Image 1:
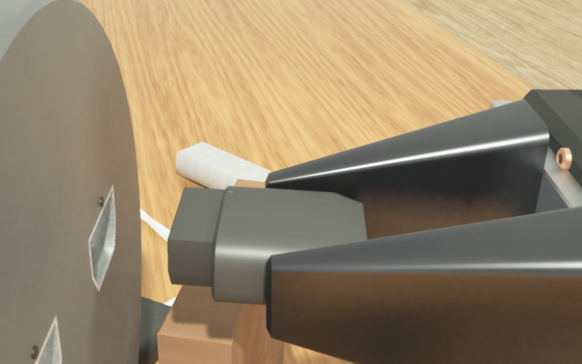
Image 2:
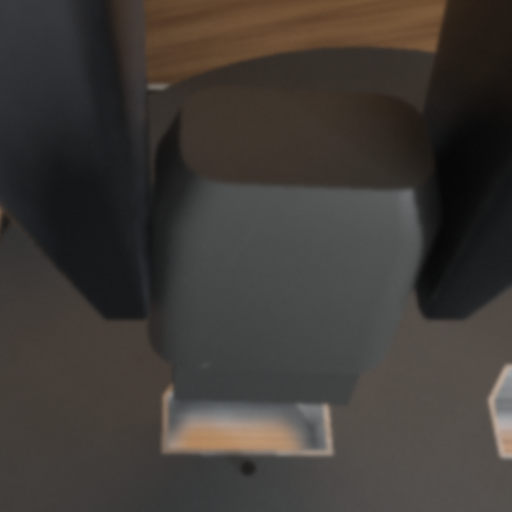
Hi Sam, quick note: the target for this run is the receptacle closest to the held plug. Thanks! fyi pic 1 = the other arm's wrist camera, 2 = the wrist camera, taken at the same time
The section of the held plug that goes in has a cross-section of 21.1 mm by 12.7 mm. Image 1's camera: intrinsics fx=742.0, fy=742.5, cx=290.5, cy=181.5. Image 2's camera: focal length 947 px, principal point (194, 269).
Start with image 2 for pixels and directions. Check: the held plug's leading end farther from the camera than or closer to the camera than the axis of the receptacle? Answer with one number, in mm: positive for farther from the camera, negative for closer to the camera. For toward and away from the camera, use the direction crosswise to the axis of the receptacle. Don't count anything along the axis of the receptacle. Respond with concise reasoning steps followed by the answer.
Image 2: tip at (257, 359), receptacle at (245, 406)
Image 1: tip at (176, 238), receptacle at (104, 240)
Let g be the gap along the axis, d the offset away from image 2's camera, and s the offset to the right in image 2
s ≈ 0.6 mm
In image 2 it looks 6.0 mm out along the axis: 0.48 g + 0.88 d = 6.0
In image 1 it looks 14.4 mm out along the axis: 0.98 g + 0.08 d - 0.2 s = 14.4
Solving: g = 14.9 mm, d = -1.3 mm
Answer: -1.3
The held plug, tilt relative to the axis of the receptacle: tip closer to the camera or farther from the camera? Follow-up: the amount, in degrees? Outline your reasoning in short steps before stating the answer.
If it were straight, the held plug would be seen about 31° from end-on
It's seen about 33° from end-on
Its tail end leans 33 - 31 = 2° farther from the camera, so its tip points closer to the camera
Answer: 2° closer
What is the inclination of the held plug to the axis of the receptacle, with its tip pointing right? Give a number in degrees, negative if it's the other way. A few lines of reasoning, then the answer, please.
Tip at (257, 359)
30 mm back along its center line: (293, 196)
If it were straight, that would be at (283, 201)
The difference has a component of 9.0 px right
At about 10.18 px/mm, that's 9.0 / 10.18 = 0.9 mm
Its tail end leans asin(0.9 / 30) = 2° that way, so its tip points left
Answer: -2
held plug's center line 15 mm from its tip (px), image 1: (249, 242)
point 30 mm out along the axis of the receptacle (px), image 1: (249, 244)
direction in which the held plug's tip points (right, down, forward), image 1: [-1.00, -0.07, -0.01]
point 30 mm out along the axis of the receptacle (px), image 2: (265, 278)
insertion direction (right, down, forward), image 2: [-0.03, 0.59, 0.81]
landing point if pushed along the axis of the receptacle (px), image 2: (248, 415)
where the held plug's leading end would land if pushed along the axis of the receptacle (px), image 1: (103, 236)
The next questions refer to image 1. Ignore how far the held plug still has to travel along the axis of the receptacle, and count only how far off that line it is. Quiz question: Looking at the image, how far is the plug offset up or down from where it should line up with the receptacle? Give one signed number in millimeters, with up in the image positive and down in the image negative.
+1.0 mm
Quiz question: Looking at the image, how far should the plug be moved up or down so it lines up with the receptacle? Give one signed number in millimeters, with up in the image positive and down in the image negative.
-1.0 mm
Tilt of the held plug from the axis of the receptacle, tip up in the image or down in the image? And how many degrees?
2° up
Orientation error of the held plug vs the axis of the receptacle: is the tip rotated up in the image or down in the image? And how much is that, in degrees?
2° up
